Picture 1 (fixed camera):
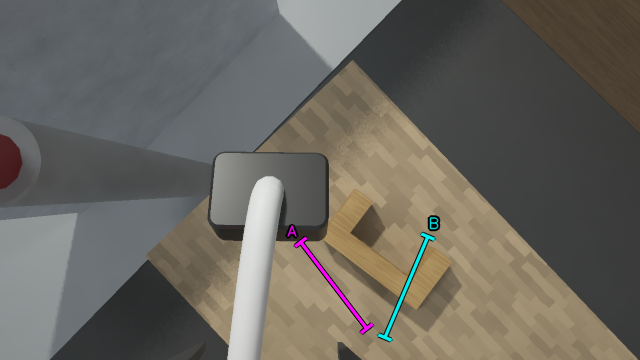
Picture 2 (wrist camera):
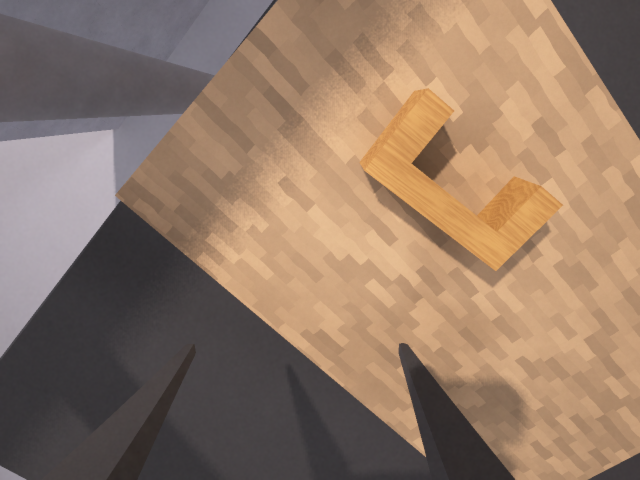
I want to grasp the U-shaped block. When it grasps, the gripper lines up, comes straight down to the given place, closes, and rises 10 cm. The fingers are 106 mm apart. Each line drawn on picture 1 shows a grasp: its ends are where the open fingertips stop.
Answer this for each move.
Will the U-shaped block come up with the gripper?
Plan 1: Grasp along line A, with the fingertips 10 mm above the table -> No
